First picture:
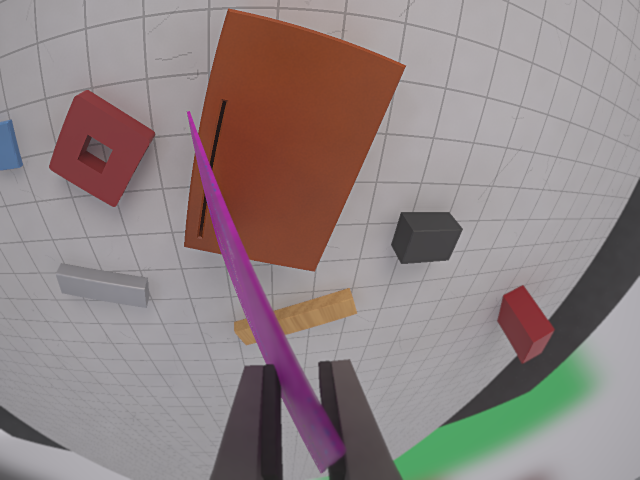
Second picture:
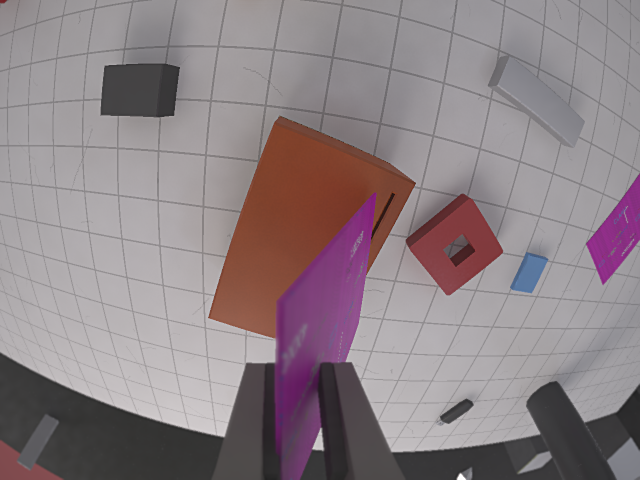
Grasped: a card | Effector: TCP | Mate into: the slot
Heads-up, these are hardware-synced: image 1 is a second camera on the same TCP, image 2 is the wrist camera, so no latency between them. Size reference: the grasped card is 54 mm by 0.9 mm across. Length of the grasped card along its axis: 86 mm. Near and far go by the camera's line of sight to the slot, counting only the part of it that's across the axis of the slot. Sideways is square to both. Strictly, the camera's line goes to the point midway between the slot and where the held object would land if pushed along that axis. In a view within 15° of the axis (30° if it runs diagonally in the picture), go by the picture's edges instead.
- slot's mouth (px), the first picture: (208, 177)
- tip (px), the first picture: (204, 187)
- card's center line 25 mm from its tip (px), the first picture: (222, 237)
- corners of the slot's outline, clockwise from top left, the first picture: (221, 104), (225, 105), (201, 235), (198, 235)
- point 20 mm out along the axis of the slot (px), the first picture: (196, 208)
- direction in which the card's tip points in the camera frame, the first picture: [-0.45, -0.65, 0.61]
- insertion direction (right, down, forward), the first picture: [-0.11, -0.62, 0.78]
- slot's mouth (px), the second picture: (362, 254)
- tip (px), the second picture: (366, 263)
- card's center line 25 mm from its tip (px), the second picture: (355, 290)
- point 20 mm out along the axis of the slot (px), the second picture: (373, 281)
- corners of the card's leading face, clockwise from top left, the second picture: (373, 196), (376, 196), (359, 320), (357, 320)
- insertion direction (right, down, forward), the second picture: [-0.07, -0.43, 0.90]
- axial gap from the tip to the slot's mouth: 7.4 mm
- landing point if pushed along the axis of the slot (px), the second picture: (362, 254)
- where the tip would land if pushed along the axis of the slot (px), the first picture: (208, 177)
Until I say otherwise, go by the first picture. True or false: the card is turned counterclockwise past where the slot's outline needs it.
True
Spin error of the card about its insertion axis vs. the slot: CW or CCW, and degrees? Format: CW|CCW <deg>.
CCW 19.6
